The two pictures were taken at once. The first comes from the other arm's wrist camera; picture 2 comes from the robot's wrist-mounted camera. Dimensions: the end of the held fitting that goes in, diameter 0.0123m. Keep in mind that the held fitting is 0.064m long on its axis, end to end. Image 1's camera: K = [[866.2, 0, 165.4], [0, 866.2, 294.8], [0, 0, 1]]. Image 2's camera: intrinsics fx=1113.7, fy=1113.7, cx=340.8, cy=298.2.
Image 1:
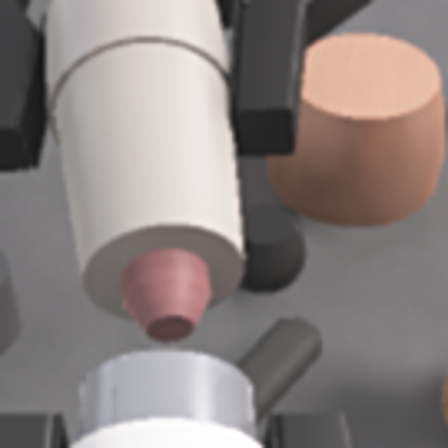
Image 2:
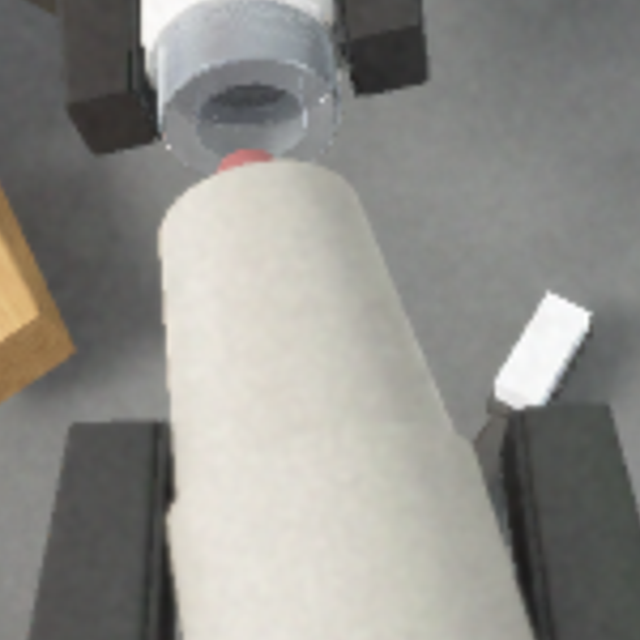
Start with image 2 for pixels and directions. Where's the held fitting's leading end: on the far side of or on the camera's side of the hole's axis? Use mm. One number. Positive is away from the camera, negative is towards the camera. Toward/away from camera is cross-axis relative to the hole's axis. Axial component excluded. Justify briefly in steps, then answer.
Image 2: leading end at (247, 167), hole at (251, 123)
Image 1: leading end at (170, 329), hole at (165, 392)
Let g be the gap along the axis, d the offset away from image 2's camera, and s the offset to the right in image 2
s ≈ -1.0 mm
In image 2 it looks 4.9 mm out along the axis: 0.74 g + 0.67 d = 4.9
In image 1 it looks 8.4 mm out along the axis: 0.89 g - 0.45 d - 0.09 s = 8.4
Solving: g = 8.4 mm, d = -1.9 mm
=> -1.9
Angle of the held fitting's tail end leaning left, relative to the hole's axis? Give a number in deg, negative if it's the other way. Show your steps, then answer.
Leading end at (247, 167)
50 mm back along its center line: (341, 574)
If it were straight, that would be at (284, 581)
The difference has a component of 57.6 px right
At about 10.75 px/mm, that's 57.6 / 10.75 = 5.4 mm
Its tail end leans asin(5.4 / 50) = 6° that way, so its leading end points left
=> -6
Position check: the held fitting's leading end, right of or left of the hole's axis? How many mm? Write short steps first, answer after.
Leading end at (247, 167), hole at (251, 123)
Gap along the axis ≈ 8.4 mm
Pushed straight in, it lands at (242, 114)
Its miss has a component of 8.4 px left
Scale that way ≈ 8.23 px/mm
Offset = 8.4 / 8.23 = 1.0 mm
=> Left, 1.0 mm
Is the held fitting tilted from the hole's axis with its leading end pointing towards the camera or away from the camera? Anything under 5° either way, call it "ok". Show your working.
If it were straight, the held fitting would be seen about 50° from end-on
It's seen about 51° from end-on
Its tail end leans 51 - 50 = 1° away from the camera, so its leading end points towards the camera
=> ok
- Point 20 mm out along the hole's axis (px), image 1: (165, 268)
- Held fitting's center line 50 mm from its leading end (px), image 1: (139, 82)
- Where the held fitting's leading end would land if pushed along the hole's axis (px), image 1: (170, 384)
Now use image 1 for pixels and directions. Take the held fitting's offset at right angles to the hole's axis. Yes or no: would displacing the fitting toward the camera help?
No
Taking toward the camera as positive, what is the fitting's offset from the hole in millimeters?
2.1 mm
